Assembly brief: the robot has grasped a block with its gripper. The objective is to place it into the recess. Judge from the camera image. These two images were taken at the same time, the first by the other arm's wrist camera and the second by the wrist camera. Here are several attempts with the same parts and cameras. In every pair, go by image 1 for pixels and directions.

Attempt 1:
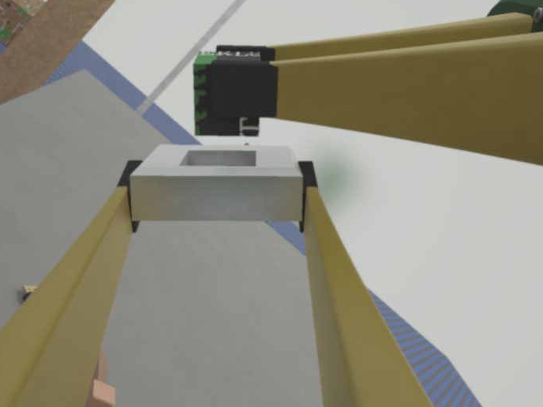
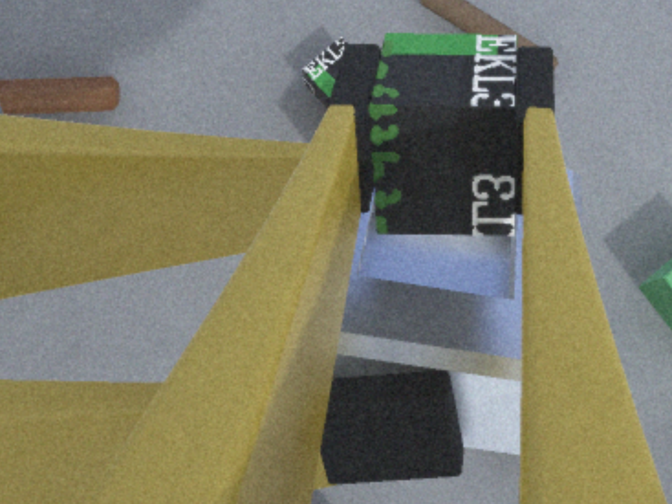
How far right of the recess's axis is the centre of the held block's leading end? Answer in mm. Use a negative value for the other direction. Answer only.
+2.7

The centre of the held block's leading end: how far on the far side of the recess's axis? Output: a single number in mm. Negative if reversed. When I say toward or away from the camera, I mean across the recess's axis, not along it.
-0.4
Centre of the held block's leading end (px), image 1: (228,126)

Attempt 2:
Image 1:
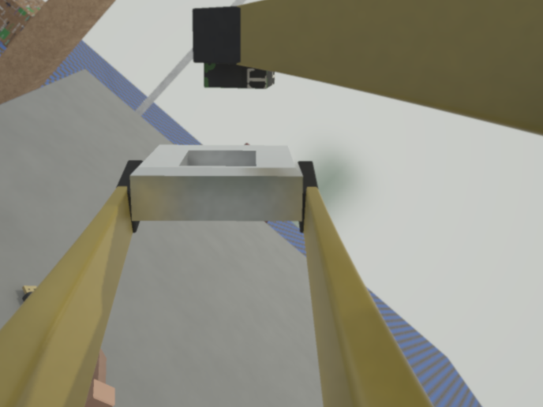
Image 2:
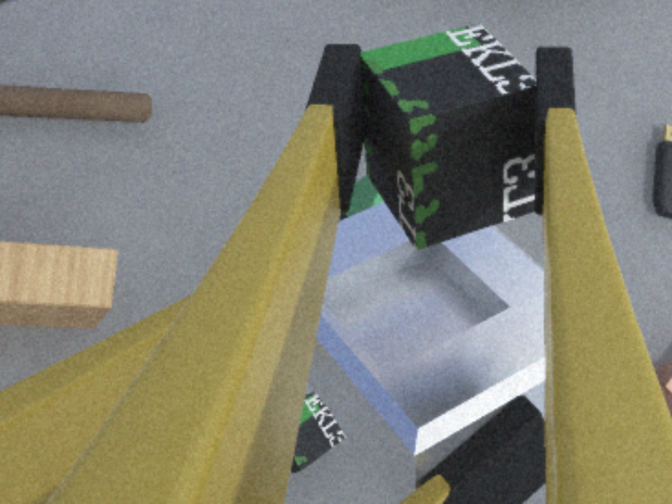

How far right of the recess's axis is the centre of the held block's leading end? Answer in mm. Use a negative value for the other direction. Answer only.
+6.9

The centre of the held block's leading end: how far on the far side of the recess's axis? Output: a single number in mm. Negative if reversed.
+3.8
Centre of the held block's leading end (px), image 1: (241,85)

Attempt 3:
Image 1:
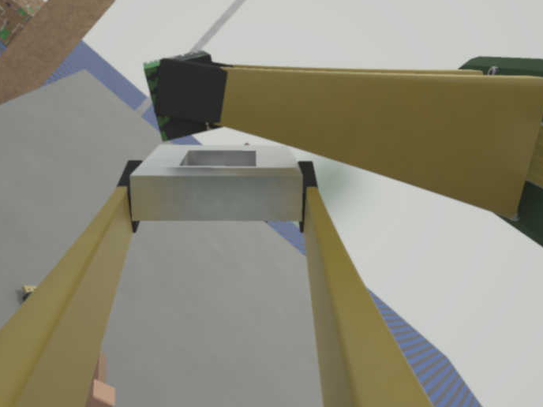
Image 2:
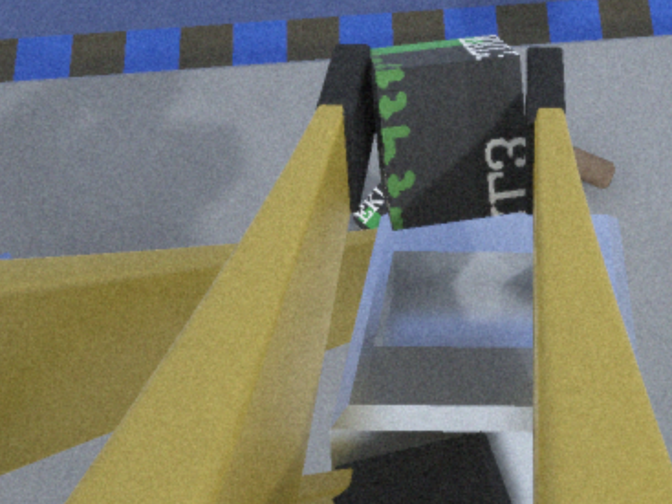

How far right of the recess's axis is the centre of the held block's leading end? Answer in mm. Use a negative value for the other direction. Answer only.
-8.7

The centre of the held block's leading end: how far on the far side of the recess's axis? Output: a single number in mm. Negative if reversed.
-1.5
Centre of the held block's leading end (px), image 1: (191,127)
